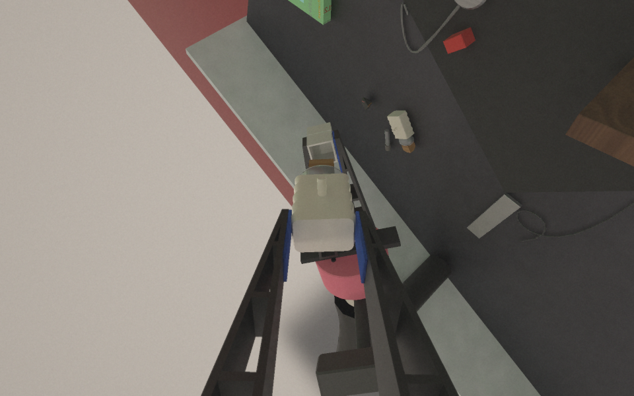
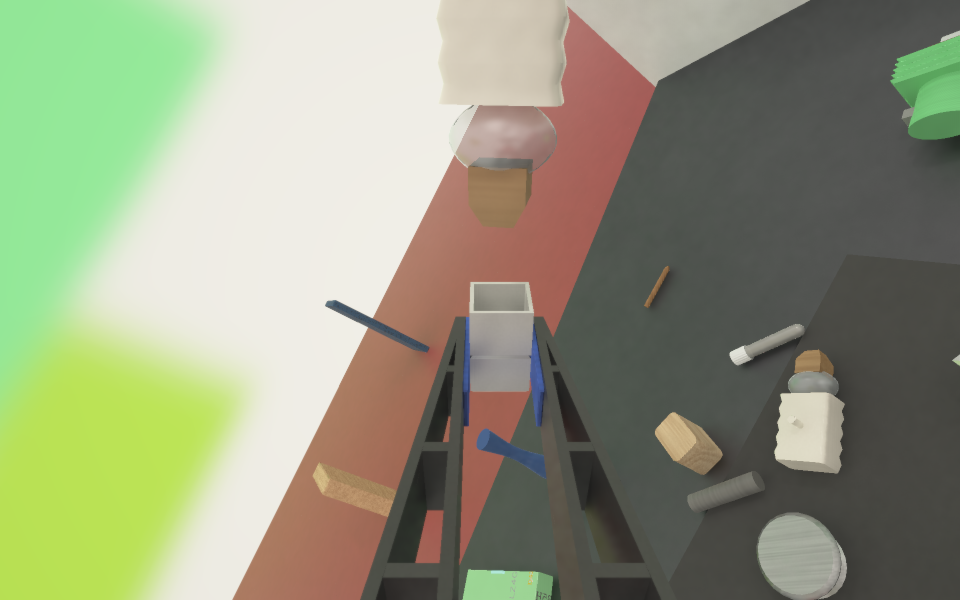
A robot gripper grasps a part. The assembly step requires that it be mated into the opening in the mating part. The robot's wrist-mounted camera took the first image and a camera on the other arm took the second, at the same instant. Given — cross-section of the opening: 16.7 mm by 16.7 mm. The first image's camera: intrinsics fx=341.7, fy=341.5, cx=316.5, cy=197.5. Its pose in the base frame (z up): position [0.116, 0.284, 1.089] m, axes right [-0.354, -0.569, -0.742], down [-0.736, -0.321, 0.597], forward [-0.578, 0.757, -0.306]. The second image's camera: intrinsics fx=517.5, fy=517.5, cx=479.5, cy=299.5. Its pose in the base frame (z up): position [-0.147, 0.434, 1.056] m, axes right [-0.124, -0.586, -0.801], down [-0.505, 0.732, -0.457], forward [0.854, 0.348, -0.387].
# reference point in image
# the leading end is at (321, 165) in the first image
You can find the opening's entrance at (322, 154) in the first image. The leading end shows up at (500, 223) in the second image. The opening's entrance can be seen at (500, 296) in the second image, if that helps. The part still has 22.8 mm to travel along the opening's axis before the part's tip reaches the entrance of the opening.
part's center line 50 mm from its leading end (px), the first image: (322, 204)
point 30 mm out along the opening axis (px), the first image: (323, 176)
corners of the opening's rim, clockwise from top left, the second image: (474, 283), (525, 283), (529, 310), (473, 310)
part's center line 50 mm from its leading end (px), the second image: (504, 35)
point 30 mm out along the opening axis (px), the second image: (502, 205)
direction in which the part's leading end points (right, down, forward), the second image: [0.00, 0.91, 0.41]
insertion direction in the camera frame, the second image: [0.00, 0.86, 0.51]
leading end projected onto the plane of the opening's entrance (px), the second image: (499, 289)
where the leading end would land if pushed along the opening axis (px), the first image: (320, 148)
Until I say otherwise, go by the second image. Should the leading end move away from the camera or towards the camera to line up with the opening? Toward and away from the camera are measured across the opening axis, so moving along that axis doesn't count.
towards
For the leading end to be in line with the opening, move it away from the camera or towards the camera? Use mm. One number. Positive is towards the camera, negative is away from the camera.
4.6
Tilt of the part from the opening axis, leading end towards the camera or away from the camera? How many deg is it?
towards, 6 deg
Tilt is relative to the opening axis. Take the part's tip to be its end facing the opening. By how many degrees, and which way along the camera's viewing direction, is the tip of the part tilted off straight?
6° toward the camera
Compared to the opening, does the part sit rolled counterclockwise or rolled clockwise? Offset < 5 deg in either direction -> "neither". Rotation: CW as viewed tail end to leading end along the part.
clockwise
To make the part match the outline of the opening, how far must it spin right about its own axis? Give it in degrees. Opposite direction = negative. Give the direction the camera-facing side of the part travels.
11
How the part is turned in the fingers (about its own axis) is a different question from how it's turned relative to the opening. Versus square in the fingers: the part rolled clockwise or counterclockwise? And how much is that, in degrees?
counterclockwise, 4 deg
